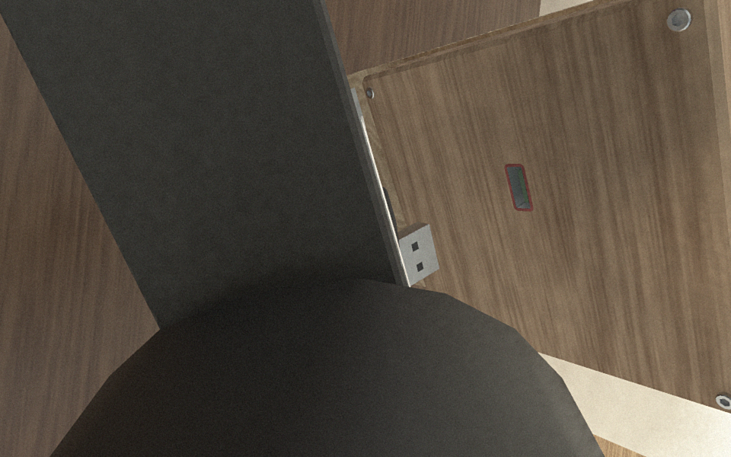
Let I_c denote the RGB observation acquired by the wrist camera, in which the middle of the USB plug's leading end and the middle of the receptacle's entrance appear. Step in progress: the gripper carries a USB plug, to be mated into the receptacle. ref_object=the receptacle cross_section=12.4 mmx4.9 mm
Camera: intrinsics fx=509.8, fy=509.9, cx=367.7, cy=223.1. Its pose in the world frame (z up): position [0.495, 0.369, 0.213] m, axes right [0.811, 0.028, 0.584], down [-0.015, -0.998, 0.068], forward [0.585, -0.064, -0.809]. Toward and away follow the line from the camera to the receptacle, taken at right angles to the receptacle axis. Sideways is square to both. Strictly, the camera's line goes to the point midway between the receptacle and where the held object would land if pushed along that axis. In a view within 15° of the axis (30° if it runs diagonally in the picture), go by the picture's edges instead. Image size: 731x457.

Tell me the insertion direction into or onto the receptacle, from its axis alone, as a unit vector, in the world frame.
[0.91, 0.41, 0.00]
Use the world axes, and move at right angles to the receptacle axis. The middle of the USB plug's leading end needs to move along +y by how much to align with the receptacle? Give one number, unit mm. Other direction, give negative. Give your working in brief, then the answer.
Move toward the bottom of the picture ≈ 0.1 mm, along [0.37, -0.81, 0.45]
Move to the far side ≈ -0.1 mm, along [0.18, -0.41, -0.89]
y: 0.1 × -0.81 + -0.1 × -0.41 = 0.0 mm
Answer: 0.0
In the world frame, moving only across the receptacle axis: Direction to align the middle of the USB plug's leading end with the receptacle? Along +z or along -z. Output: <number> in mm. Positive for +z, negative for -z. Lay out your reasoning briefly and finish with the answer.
Move toward the bottom of the picture ≈ 0.1 mm, along [0.37, -0.81, 0.45]
Move to the far side ≈ -0.1 mm, along [0.18, -0.41, -0.89]
z: 0.1 × 0.45 + -0.1 × -0.89 = 0.1 mm
Answer: 0.1
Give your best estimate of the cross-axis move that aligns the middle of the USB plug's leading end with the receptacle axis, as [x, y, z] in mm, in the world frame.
[0.0, 0.0, 0.1]
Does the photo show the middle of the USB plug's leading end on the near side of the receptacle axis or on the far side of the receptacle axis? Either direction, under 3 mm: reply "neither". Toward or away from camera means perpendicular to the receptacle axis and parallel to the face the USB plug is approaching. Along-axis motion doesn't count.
neither
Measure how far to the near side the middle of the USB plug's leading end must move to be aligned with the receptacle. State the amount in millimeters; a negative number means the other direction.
0.1
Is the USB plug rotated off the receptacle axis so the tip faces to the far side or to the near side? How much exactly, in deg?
near side, 1 deg
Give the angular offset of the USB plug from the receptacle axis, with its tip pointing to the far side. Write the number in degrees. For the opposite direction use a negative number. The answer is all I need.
-1
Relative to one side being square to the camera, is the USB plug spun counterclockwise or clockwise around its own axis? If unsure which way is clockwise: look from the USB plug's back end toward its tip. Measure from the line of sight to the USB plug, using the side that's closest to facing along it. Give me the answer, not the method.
clockwise
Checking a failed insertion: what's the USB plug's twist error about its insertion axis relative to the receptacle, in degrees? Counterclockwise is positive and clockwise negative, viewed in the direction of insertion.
-4°
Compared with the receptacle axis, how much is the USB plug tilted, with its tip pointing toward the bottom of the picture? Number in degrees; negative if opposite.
3
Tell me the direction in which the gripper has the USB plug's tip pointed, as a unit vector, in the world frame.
[0.92, 0.38, 0.04]
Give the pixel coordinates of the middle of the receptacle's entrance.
[518, 187]
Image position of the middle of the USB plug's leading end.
[428, 245]
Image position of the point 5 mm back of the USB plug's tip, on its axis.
[413, 253]
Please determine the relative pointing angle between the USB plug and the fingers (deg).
54 deg
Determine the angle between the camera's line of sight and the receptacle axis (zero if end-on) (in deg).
43 deg
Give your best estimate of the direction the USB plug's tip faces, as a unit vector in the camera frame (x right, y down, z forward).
[0.79, -0.39, 0.48]
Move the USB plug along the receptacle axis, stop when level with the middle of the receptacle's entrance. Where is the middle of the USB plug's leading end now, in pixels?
[518, 187]
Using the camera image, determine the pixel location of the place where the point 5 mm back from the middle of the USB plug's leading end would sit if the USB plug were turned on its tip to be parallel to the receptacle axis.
[414, 254]
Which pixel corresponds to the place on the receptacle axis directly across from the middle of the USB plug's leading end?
[429, 245]
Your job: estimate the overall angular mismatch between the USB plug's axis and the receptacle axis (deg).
3 deg
